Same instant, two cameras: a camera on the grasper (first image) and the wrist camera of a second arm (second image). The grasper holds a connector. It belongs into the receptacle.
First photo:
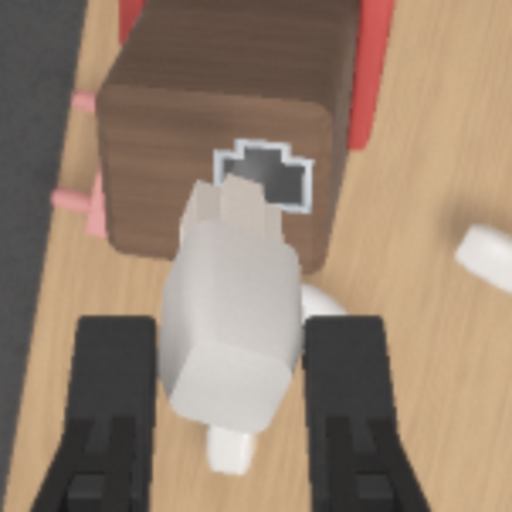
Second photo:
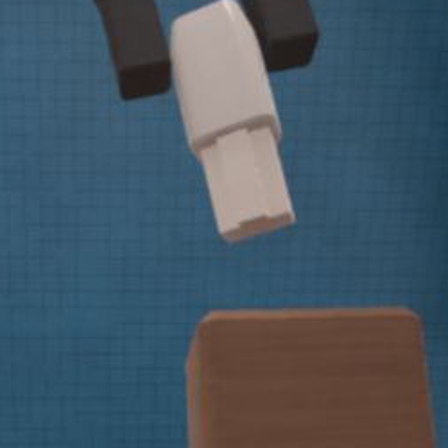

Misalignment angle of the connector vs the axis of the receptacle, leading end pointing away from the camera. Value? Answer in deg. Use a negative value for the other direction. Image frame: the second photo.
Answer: 6
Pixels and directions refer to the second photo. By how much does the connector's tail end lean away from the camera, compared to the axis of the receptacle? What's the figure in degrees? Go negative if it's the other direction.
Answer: -6
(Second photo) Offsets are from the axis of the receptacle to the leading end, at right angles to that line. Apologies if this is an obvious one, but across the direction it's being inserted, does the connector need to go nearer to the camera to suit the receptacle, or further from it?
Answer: further
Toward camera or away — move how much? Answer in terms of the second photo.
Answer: 4.9 mm away from the camera.
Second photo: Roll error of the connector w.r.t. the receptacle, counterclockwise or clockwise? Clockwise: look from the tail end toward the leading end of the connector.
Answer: Clockwise
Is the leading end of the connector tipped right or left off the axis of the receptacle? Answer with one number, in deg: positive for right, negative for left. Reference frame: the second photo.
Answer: 10
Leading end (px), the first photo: (230, 212)
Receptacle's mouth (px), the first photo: (262, 181)
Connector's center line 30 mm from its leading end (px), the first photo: (230, 348)
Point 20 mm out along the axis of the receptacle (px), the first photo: (237, 264)
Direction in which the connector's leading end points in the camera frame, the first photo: [0.00, -0.59, 0.81]
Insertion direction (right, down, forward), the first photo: [0.19, -0.64, 0.74]
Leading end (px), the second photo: (258, 228)
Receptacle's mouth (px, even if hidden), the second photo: (248, 330)
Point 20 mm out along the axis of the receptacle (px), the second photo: (241, 219)
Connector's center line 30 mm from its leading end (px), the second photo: (217, 64)
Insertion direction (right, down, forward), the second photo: [0.02, 0.97, -0.23]
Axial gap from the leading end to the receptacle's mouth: 15.9 mm
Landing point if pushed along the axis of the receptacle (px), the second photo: (264, 320)
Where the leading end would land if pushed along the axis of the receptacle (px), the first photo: (251, 149)
